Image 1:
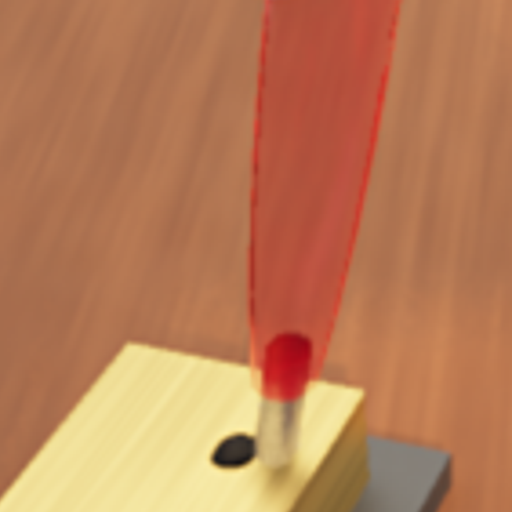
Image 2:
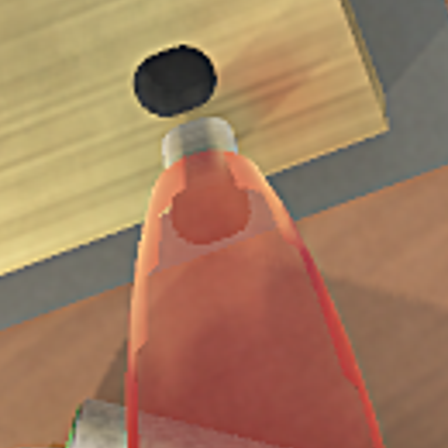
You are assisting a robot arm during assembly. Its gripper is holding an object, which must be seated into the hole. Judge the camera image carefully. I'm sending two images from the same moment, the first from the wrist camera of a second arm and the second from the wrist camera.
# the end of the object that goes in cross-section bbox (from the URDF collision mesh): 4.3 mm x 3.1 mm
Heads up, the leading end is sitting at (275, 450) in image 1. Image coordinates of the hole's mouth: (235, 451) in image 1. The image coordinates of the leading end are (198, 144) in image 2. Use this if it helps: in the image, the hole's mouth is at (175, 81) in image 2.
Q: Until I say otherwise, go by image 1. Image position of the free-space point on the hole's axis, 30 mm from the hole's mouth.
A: (192, 124)
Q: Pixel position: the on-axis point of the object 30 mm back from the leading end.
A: (317, 125)
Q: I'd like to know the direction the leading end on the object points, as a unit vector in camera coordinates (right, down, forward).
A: [-0.19, 0.75, 0.63]
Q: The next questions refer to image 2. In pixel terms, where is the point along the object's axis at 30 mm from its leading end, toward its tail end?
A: (241, 384)
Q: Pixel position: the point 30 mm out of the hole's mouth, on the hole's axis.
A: (127, 219)
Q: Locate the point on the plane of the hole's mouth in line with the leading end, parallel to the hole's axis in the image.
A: (199, 140)
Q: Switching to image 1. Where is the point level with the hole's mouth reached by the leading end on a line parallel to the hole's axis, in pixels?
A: (276, 460)
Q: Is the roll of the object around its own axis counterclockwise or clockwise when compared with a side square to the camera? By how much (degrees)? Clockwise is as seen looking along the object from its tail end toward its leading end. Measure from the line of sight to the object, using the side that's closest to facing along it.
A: clockwise, 23°
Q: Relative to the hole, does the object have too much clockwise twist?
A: Yes.
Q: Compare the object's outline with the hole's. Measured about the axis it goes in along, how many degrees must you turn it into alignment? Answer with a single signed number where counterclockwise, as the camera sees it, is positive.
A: +4 degrees
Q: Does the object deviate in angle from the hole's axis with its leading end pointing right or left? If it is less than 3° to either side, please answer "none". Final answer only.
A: left
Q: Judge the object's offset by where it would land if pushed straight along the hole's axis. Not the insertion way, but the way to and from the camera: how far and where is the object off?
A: 1.7 mm too close to the camera
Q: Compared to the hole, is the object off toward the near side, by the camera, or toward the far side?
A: Toward the near side, 1.7 mm.
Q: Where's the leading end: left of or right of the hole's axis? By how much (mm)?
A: right, 3.2 mm
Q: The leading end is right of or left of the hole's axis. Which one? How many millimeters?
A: right, 3.2 mm
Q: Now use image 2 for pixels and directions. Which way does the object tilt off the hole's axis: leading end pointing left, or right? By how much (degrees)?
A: left, 7°
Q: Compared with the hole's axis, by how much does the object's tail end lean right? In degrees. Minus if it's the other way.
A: 7
